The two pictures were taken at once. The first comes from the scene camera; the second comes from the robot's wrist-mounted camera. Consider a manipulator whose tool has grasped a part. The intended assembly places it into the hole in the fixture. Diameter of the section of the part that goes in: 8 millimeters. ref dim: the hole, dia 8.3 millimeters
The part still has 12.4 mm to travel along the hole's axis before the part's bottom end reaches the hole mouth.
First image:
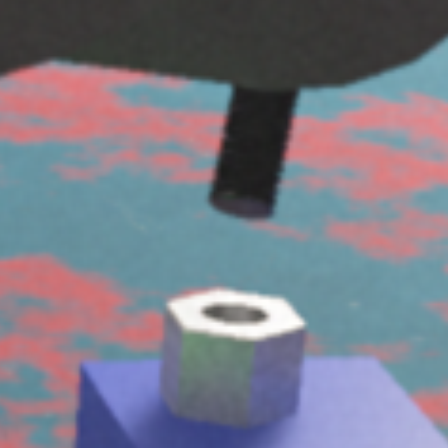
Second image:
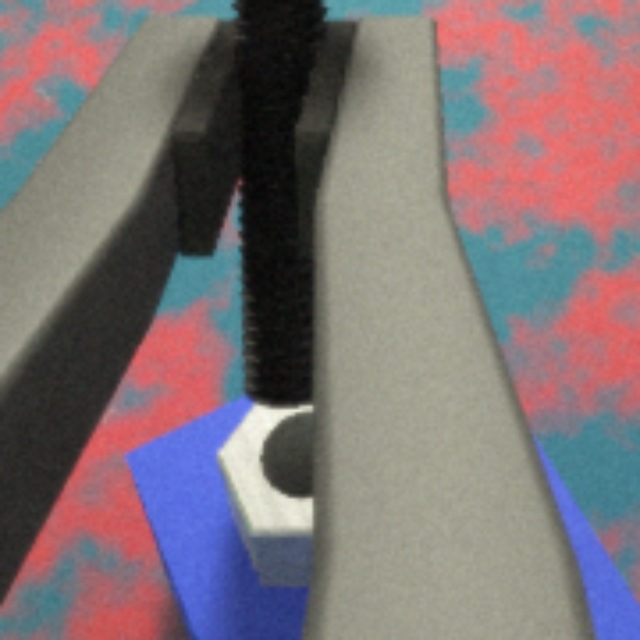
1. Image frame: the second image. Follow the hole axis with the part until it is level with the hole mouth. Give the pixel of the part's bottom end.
(303, 460)

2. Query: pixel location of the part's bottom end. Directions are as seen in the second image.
(290, 388)

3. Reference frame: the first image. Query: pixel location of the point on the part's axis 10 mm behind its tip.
(258, 124)

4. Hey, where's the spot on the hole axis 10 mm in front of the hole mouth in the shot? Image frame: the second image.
(296, 396)

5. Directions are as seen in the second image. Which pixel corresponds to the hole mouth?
(306, 453)

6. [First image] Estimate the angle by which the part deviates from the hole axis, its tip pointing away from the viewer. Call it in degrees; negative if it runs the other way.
-33

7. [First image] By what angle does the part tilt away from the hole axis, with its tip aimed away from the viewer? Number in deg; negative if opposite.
-33

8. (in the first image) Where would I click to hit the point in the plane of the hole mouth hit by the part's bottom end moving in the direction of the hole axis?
(231, 315)

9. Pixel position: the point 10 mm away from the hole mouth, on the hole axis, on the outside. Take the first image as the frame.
(242, 228)

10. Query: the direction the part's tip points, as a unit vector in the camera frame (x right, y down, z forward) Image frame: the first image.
[-0.22, 0.95, -0.20]

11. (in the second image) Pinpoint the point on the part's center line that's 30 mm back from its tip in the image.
(281, 38)

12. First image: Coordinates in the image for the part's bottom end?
(240, 209)

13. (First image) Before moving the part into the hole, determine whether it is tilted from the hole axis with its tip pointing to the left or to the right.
left

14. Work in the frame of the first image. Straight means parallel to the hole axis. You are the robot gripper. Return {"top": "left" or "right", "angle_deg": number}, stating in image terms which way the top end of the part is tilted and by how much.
{"top": "right", "angle_deg": 7}

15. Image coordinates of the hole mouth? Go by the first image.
(235, 313)
